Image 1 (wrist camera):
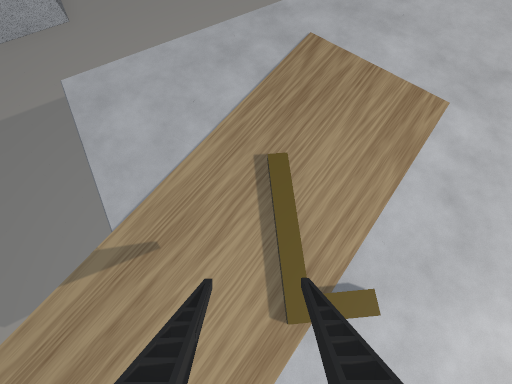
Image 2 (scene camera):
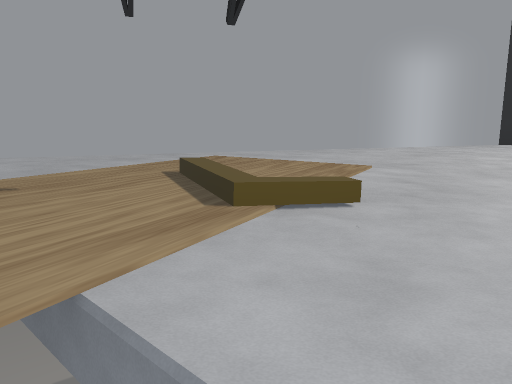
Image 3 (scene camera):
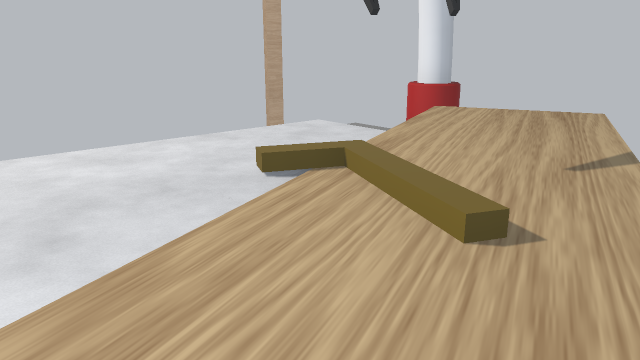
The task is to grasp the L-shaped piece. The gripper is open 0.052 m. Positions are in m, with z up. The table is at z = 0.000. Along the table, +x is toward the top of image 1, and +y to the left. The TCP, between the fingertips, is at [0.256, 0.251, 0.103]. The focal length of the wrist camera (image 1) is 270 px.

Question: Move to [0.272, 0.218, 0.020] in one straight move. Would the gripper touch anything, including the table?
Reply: No.

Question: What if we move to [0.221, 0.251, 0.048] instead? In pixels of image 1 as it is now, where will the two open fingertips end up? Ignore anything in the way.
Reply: [221, 338] and [292, 337]

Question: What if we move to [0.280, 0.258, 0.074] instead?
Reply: [211, 251] and [283, 250]

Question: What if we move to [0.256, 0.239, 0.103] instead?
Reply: [233, 283] and [321, 282]

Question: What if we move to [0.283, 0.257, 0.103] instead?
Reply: [205, 237] and [288, 236]
